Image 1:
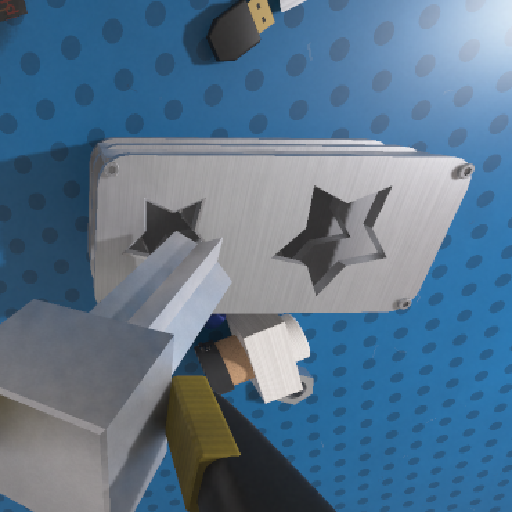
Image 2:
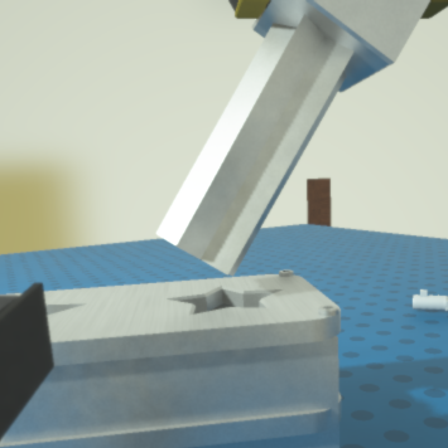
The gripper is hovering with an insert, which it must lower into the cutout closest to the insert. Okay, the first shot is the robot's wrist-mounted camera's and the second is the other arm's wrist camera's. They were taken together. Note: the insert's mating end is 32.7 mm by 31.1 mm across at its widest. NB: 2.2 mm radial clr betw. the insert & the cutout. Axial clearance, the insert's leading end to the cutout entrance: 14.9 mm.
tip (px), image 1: (196, 264)
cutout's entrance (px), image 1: (169, 239)
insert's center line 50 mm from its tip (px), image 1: (150, 318)
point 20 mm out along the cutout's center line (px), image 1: (180, 255)
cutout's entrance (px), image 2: (226, 298)
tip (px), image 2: (197, 256)
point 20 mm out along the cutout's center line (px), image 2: (223, 243)
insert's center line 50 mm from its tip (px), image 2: (265, 134)
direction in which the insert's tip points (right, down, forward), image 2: [-0.49, 0.87, 0.06]
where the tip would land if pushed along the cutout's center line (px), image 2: (200, 296)
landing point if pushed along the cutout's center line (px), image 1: (187, 252)
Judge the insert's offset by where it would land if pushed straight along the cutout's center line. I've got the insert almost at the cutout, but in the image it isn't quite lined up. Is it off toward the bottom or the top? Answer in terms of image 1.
bottom
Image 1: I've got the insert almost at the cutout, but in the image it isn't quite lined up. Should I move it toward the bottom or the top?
top
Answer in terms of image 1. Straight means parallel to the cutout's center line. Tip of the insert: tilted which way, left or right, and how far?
34° to the right
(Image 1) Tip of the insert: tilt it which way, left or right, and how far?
34° to the left
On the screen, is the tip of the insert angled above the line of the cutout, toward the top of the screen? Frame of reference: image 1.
Yes
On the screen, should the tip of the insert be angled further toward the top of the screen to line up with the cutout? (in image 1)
No
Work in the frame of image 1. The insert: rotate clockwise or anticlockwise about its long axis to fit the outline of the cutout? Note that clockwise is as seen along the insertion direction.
clockwise
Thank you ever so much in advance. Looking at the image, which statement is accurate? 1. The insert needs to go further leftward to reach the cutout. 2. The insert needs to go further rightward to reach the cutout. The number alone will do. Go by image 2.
2
